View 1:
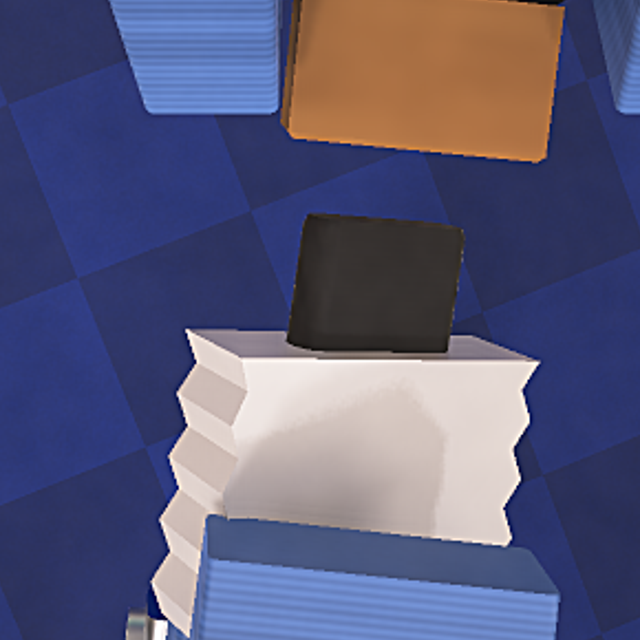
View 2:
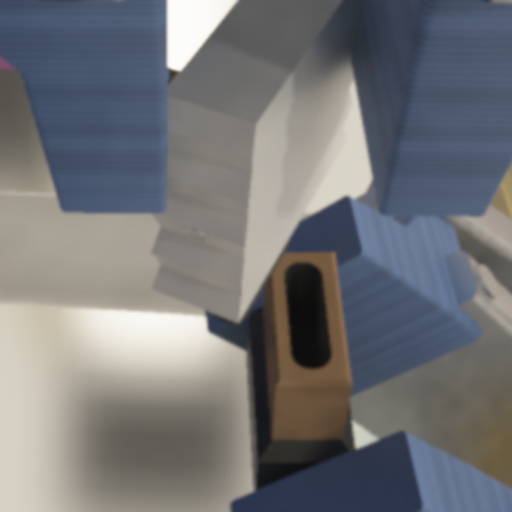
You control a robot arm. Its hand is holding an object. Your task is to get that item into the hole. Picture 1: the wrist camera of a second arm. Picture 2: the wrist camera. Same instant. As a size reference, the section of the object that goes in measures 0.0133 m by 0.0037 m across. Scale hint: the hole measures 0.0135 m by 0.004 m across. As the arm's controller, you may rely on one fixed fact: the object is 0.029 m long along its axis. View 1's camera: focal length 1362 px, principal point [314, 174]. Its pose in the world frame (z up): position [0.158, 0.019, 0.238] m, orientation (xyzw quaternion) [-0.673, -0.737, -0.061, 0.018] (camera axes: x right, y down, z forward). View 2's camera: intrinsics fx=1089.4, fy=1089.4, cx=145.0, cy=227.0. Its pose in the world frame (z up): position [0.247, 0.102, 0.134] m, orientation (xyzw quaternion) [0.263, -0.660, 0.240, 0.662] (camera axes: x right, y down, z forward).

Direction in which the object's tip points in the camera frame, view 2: [0.01, 0.70, 0.71]
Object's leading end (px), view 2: [249, 276]
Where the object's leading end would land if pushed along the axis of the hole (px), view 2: [247, 315]
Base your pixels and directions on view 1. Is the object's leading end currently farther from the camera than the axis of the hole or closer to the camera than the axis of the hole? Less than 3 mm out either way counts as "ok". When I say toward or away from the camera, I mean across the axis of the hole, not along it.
Farther
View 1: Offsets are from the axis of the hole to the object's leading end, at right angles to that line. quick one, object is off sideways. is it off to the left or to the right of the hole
to the left
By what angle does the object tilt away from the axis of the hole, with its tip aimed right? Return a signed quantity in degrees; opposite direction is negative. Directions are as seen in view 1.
2
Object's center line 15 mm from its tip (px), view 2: [260, 160]
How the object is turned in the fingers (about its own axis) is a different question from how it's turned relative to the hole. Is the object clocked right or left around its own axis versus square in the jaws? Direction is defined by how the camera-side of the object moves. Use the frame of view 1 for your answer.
Right
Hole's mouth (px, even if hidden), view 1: [408, 145]
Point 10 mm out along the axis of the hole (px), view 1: [391, 292]
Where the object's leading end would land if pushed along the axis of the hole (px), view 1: [397, 137]
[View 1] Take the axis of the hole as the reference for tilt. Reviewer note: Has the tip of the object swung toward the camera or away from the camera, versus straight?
The tip has swung 2° away from the camera.
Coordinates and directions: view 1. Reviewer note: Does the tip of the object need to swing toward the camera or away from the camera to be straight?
The tip needs to swing 2° toward the camera.
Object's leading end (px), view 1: [387, 221]
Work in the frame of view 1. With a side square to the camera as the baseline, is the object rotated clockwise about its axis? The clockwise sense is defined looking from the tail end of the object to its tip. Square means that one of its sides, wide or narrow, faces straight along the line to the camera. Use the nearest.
Yes
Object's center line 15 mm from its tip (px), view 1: [357, 426]
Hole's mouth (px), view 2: [307, 313]
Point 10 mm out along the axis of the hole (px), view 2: [314, 247]
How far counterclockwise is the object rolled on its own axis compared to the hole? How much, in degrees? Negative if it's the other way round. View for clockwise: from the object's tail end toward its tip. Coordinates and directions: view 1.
-26
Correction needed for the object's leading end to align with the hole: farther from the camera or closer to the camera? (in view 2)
Farther
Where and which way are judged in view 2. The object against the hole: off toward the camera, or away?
toward the camera
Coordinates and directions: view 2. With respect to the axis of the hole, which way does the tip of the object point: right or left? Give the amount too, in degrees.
2° left
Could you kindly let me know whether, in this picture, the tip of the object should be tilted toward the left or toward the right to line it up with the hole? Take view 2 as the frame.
The tip should be tilted toward the right.
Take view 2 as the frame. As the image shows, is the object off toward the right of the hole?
No
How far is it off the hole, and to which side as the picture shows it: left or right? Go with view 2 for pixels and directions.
5.8 mm to the left
